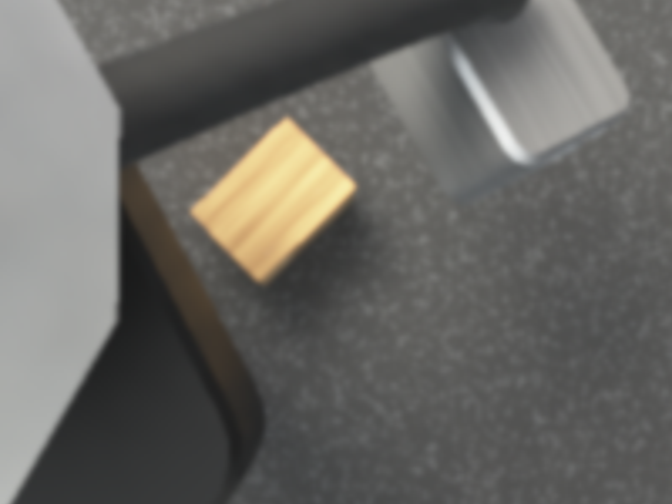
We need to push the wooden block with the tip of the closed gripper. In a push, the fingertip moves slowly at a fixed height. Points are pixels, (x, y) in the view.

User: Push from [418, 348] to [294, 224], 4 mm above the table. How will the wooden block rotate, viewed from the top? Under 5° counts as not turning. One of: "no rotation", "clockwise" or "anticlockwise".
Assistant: no rotation
